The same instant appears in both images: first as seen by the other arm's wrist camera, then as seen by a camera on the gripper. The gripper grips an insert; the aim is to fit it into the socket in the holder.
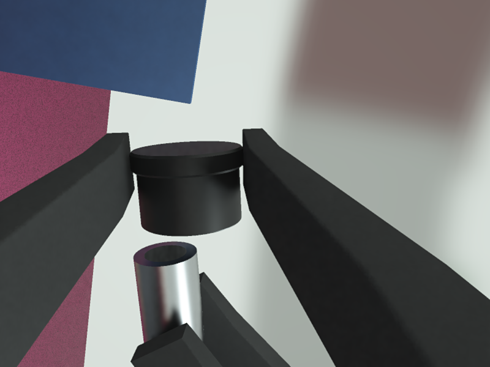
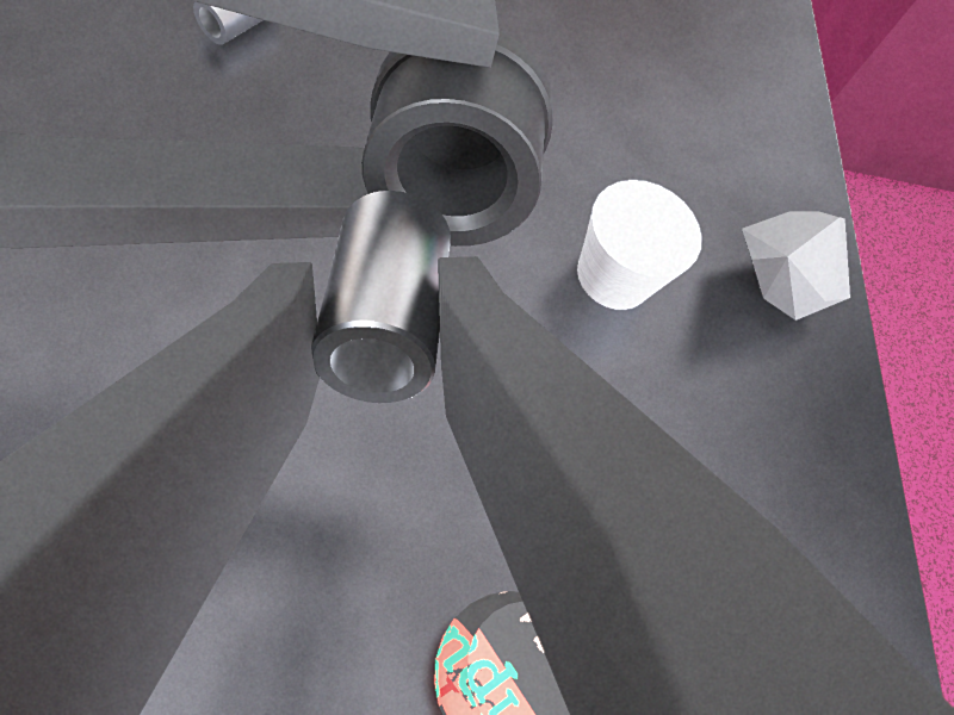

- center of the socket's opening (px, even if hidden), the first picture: (192, 220)
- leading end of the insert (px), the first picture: (165, 253)
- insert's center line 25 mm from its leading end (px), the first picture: (172, 324)
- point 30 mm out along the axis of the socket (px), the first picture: (197, 303)
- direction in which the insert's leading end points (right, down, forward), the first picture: [-0.05, -0.97, -0.24]
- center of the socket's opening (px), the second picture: (451, 180)
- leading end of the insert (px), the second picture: (396, 234)
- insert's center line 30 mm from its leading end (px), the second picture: (373, 359)
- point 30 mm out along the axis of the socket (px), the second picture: (431, 298)
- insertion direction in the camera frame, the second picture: [0.08, -0.76, 0.65]
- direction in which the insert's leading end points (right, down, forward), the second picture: [0.05, -0.75, 0.65]
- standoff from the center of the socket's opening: 7.9 mm
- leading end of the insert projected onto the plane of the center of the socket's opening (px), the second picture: (402, 206)
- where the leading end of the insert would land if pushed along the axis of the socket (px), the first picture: (163, 229)
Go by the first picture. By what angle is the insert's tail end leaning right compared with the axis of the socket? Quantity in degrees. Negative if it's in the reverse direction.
+0.9
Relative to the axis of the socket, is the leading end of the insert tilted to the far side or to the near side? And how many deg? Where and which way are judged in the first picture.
near side, 1.4°
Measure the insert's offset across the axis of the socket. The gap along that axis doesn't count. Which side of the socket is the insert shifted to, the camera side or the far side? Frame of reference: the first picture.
The camera side, 6.9 mm.
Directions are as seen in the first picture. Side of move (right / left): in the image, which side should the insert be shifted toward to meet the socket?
Right
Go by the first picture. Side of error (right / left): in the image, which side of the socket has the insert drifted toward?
Left
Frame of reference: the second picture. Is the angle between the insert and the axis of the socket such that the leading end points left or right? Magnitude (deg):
left, 1.5°
